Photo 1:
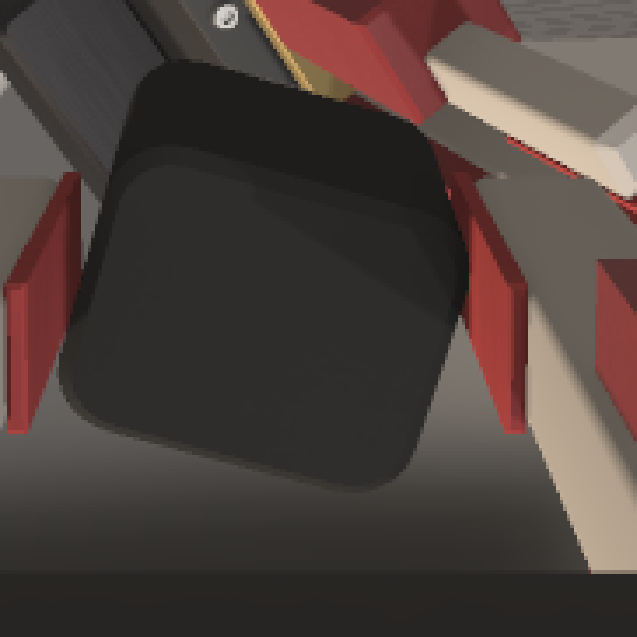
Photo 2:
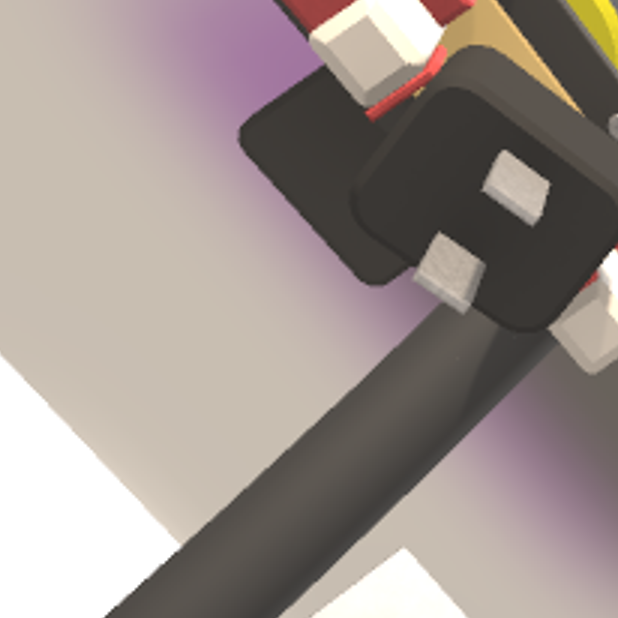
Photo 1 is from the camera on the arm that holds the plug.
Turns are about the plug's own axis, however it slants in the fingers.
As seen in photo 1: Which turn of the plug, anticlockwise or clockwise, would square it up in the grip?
anticlockwise
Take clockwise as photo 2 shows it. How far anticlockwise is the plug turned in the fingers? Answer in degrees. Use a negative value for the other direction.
16.1
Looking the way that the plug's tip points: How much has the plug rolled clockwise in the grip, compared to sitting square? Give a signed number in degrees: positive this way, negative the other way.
16.1
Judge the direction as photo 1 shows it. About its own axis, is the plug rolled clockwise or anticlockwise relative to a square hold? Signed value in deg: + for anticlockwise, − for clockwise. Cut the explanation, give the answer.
-16.1
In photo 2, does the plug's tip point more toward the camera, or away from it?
toward
